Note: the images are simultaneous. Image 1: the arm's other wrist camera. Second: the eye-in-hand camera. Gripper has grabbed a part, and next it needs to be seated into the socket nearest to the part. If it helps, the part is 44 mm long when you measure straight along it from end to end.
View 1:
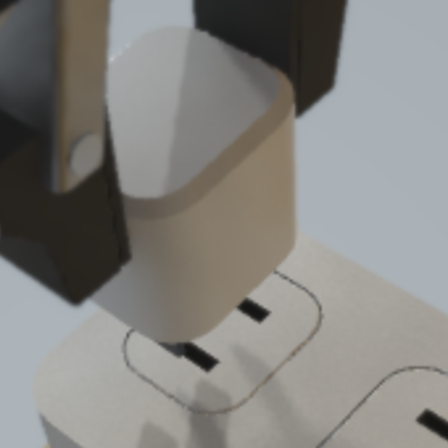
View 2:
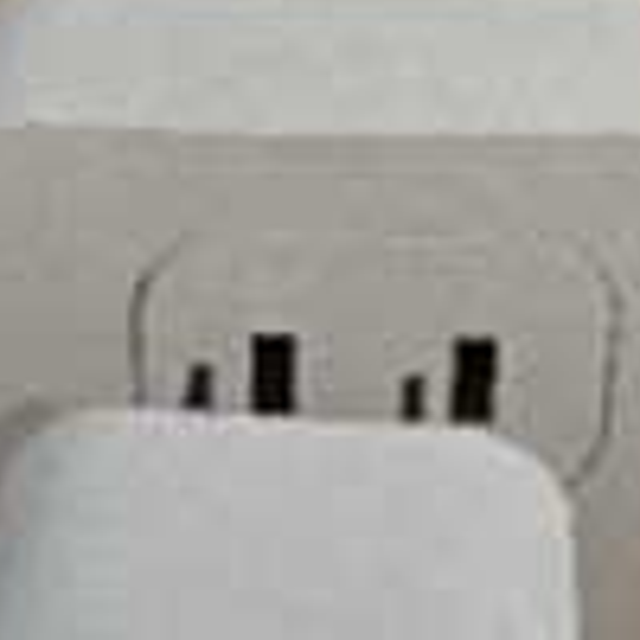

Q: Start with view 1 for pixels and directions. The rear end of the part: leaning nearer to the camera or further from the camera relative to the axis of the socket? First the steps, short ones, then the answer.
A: Tip at (194, 320)
30 mm back along its center line: (173, 186)
If it were straight, that would be at (179, 179)
The difference has a component of 6.6 px nearer to the camera
At about 5.27 px/mm, that's 6.6 / 5.27 = 1.3 mm
Its rear end leans asin(1.3 / 30) = 2° that way, so its tip points further from the camera
Final answer: Nearer

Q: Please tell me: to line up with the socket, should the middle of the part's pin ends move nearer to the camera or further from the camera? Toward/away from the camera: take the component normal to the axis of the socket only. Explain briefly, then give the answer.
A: View 1: tip at (194, 320), socket at (222, 330)
View 2: tip at (308, 404), socket at (373, 381)
Let g be the gap along the axis, d the offset away from view 1's camera, and s the offset to the right in view 1
s ≈ -4.2 mm
In view 1 it looks 1.9 mm out along the axis: 0.63 g + 0.78 d + 0.01 s = 1.9
In view 2 it looks 1.4 mm out along the axis: 0.62 g - 0.55 d + 0.57 s = 1.4
Solving: g = 4.9 mm, d = -1.4 mm
Final answer: Further

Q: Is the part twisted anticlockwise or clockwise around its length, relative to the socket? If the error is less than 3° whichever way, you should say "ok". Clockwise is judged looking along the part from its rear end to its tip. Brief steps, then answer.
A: Across its tip, its midline runs from (164, 350) to (224, 292)
Matched to the socket, that would run from (164, 350) to (224, 292)
So it's rolled about 0°
Final answer: ok

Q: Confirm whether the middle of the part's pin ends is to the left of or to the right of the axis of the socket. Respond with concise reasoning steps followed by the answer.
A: Tip at (194, 320), socket at (222, 330)
Gap along the axis ≈ 4.9 mm
Pushed straight in, it lands at (196, 340)
Its miss has a component of 26.1 px to the left
Scale that way ≈ 6.18 px/mm
Offset = 26.1 / 6.18 = 4.2 mm
Final answer: Left
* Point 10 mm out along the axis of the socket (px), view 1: (219, 290)
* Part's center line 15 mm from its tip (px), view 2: (286, 563)
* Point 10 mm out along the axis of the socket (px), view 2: (373, 478)
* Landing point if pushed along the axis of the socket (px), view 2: (310, 358)
